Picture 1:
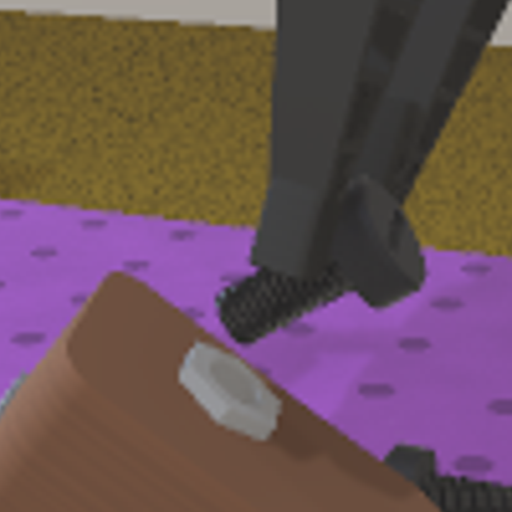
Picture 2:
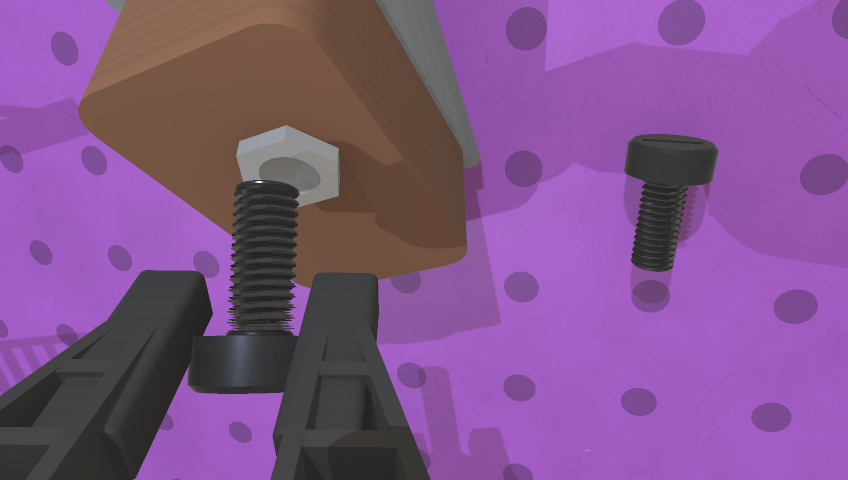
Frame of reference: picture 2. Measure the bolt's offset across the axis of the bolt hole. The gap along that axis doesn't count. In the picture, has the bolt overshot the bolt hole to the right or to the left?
It has overshot to the left.

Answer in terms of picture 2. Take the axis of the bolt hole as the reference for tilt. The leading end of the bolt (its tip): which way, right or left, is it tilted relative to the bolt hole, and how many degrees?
Left, 7°

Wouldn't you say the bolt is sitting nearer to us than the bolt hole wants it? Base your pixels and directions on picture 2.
Yes

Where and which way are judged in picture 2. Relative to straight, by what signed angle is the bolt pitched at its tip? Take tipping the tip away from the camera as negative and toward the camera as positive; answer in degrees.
+19°

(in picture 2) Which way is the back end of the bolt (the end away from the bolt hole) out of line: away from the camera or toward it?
Away from the camera

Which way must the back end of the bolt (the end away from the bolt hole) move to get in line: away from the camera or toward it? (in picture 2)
Toward it
